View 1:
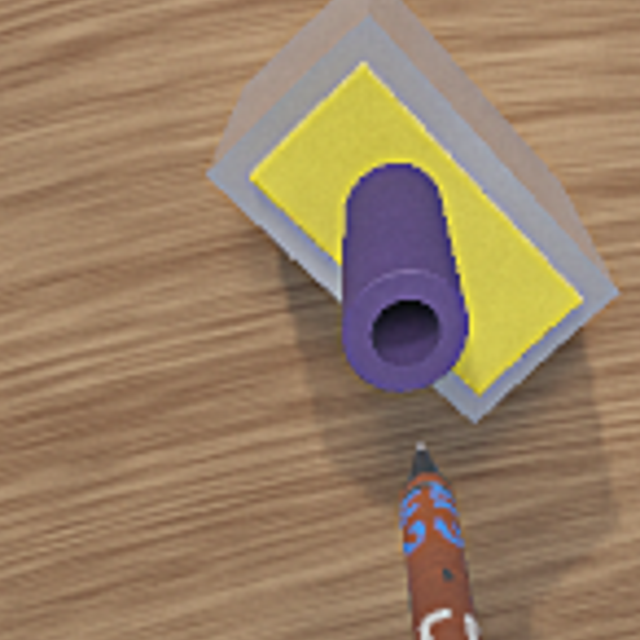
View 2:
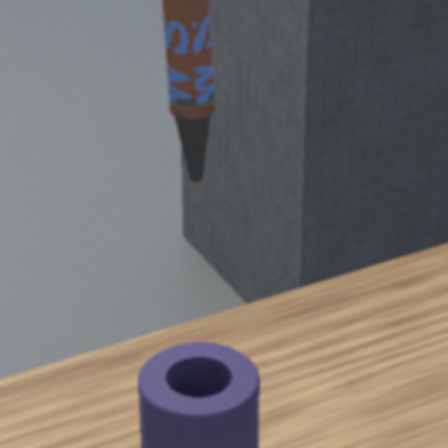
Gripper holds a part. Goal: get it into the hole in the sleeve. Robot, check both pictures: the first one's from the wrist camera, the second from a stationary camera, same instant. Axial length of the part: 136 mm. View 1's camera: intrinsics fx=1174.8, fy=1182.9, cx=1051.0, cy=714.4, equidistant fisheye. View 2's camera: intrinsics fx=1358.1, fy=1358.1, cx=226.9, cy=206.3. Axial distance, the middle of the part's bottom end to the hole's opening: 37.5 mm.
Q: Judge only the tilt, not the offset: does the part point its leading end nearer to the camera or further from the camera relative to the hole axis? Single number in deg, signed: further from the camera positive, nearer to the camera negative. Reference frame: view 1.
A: 3

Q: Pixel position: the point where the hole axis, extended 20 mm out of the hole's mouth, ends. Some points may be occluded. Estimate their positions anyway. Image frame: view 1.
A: (412, 384)

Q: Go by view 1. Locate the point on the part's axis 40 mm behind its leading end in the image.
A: (440, 596)

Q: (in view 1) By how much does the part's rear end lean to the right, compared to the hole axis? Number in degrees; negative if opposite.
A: -1

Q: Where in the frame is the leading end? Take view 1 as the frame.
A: (420, 443)

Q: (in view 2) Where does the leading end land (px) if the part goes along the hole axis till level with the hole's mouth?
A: (200, 379)

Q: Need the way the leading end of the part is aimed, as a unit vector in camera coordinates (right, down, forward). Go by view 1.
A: [-0.48, -0.61, 0.63]

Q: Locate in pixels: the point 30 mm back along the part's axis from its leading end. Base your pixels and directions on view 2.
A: (187, 33)

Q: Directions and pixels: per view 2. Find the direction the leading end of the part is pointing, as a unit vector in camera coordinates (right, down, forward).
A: [0.04, 0.88, 0.48]

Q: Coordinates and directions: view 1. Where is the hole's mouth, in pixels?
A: (406, 333)

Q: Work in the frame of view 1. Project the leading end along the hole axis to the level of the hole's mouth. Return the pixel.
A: (406, 337)

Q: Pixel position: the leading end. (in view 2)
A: (197, 201)

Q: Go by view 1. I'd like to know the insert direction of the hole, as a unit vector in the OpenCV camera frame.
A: [-0.49, -0.65, 0.59]

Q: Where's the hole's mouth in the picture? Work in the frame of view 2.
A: (198, 376)

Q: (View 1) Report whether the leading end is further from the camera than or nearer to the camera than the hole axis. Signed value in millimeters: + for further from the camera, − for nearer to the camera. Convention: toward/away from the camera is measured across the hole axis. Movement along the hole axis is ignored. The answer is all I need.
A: 1

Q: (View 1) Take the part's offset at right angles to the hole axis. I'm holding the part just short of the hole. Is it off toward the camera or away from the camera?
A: It's off away from the camera.

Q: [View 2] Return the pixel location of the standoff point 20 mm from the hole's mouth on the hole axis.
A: (197, 285)
